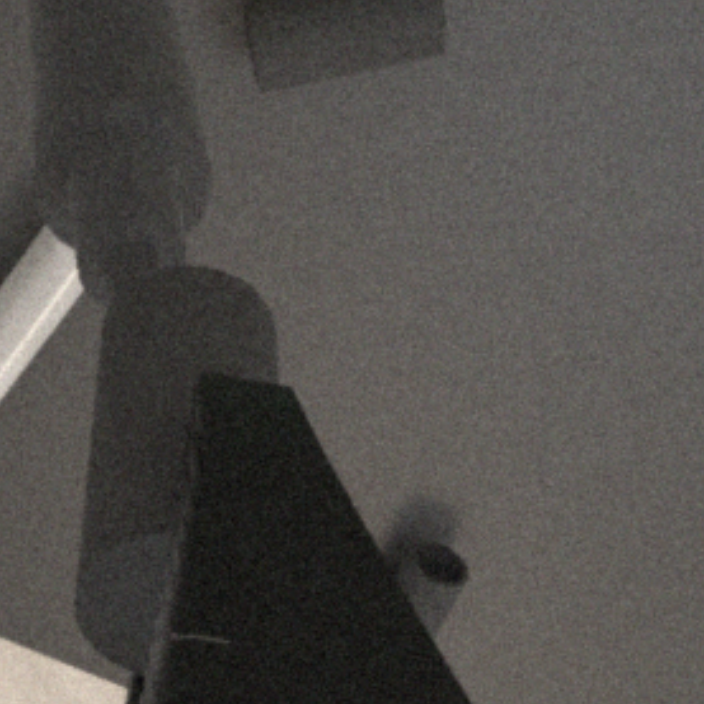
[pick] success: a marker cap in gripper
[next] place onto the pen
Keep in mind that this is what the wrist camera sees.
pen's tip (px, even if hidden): (138, 327)
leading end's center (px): (189, 338)
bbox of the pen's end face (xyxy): [119, 310, 157, 342]
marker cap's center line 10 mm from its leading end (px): (187, 402)
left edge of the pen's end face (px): (119, 329)
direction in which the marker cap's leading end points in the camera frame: [0.00, -0.68, 0.73]
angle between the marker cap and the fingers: 0 degrees
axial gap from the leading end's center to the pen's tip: 1.4 mm
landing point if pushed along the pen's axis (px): (188, 329)
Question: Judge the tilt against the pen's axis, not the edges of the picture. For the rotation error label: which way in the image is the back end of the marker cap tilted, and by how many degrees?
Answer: Left, 6°
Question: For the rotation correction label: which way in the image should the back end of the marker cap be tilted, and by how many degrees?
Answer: Right, 6°
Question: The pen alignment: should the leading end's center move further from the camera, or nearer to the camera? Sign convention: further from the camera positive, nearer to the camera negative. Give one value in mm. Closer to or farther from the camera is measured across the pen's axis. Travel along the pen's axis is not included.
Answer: -1.1
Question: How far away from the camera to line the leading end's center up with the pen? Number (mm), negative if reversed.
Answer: -1.1
